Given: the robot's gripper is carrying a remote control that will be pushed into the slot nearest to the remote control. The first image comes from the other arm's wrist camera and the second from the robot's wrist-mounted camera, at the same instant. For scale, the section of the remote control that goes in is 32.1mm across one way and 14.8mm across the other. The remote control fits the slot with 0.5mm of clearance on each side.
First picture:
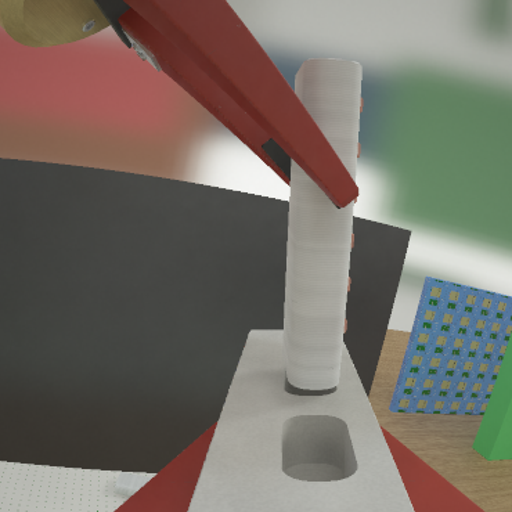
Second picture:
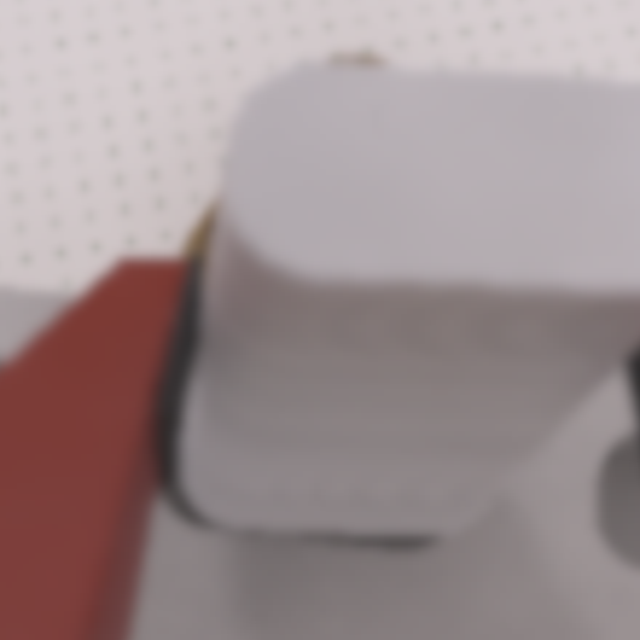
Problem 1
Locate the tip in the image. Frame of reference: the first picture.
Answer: (308, 366)
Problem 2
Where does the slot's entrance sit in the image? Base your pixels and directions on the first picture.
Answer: (309, 377)
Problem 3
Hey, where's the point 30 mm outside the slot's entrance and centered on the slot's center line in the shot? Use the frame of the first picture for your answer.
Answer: (309, 282)
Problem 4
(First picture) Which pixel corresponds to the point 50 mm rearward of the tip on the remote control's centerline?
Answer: (319, 202)
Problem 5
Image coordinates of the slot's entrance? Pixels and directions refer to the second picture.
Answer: (310, 466)
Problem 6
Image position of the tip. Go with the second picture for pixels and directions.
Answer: (337, 463)
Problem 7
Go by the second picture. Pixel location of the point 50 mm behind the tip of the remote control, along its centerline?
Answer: (402, 336)
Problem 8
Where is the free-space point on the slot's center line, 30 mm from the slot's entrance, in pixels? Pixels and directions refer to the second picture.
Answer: (299, 411)
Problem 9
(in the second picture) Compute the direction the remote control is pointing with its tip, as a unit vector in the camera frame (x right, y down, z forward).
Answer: [-0.13, 0.42, 0.90]
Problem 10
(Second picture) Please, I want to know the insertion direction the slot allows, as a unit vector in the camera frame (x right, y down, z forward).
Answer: [-0.01, 0.39, 0.92]
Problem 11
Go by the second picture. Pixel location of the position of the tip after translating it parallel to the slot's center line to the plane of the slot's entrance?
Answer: (338, 471)
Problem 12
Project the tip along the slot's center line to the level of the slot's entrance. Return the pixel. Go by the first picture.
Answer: (308, 380)
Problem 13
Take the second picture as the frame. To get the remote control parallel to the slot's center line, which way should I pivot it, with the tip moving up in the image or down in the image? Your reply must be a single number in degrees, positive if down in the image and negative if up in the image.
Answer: -2
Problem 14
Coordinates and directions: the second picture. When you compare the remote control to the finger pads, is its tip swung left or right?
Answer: left
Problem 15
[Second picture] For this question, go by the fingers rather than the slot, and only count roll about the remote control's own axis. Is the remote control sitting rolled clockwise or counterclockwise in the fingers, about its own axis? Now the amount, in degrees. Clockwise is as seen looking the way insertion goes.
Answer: 0 degrees
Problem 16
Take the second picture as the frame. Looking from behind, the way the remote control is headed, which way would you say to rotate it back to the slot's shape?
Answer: Clockwise.
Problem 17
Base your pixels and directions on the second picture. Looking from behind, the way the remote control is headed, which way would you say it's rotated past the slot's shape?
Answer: Counterclockwise.
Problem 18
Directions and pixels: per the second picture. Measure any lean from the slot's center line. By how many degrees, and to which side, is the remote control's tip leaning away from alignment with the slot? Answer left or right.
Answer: 7 degrees, left
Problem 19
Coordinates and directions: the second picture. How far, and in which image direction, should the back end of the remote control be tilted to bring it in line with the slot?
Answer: 7° to the left
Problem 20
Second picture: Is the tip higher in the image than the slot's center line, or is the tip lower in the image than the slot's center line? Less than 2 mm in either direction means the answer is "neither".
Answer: neither
